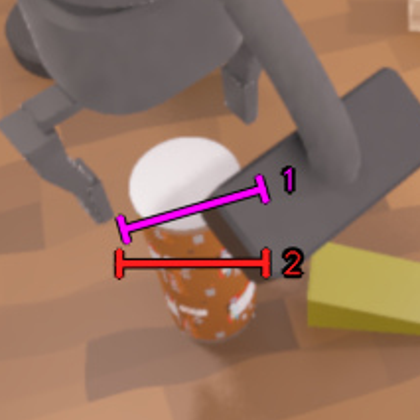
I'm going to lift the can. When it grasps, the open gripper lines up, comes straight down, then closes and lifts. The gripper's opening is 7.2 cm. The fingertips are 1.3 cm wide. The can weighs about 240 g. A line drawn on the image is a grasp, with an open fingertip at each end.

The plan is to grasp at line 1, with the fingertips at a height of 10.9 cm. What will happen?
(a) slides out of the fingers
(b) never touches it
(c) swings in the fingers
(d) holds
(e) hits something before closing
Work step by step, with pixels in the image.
Open fingertips: (123, 229) and (262, 189)
Way in: clear.
The fingers overlap it by 2.5 cm from their tips.
Width at the pads: 5.2 cm
Once gripped, the pads press on it head-on.
Weight: about 240 g
Center of mass: (201, 250), 0.1 cm horizontally from the middle of where it's gripped
The pads can hold that.
Answer: d
